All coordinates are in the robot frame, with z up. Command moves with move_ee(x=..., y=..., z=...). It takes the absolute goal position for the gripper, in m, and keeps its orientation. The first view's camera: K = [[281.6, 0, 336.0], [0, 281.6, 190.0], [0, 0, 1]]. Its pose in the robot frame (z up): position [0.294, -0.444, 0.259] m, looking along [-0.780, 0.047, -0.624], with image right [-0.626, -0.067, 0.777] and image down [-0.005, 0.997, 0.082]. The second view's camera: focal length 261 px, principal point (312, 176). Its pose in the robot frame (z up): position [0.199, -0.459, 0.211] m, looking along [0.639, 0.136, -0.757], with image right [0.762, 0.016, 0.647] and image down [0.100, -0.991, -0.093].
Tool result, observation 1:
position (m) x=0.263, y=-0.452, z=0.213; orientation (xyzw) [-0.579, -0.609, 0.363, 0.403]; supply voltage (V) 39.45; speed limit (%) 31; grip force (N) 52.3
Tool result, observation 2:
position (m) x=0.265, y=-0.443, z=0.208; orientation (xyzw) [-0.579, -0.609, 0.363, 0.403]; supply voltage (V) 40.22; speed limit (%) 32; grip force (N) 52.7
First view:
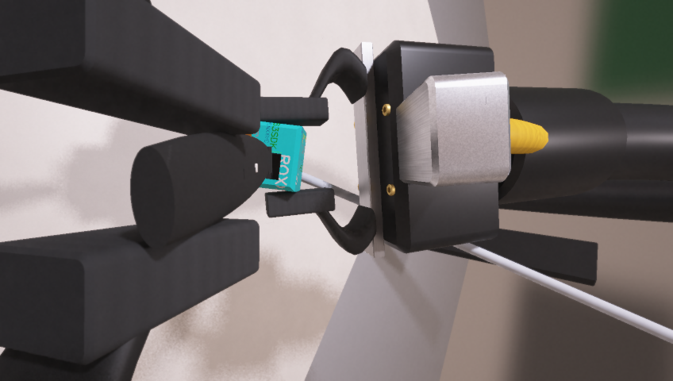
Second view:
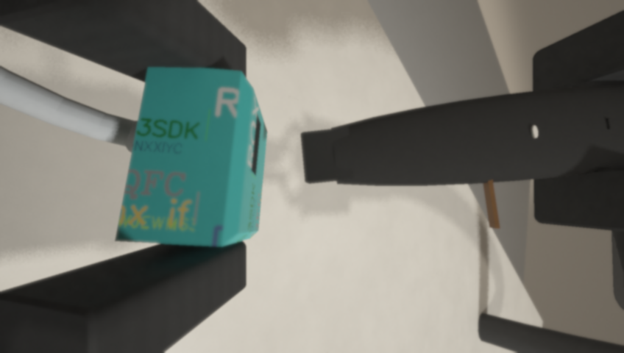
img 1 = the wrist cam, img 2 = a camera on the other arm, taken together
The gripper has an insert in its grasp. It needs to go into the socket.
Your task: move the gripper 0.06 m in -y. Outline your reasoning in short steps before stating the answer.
Now at x=0.265, y=-0.443, z=0.208
Move by x=0.000, y=-0.060, z=0.000
x: 0.265 + 0.000 = 0.265
y: -0.443 - 0.060 = -0.503
z: 0.208 + 0.000 = 0.208
=> move_ee(x=0.265, y=-0.503, z=0.208)
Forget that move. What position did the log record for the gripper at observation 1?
x=0.263, y=-0.452, z=0.213
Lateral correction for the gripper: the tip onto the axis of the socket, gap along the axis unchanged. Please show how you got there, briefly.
Now at x=0.265, y=-0.443, z=0.208
Move by x=0.000, y=0.002, z=0.000
x: 0.265 + 0.000 = 0.265
y: -0.443 + 0.002 = -0.441
z: 0.208 + 0.000 = 0.208
=> move_ee(x=0.265, y=-0.441, z=0.208)
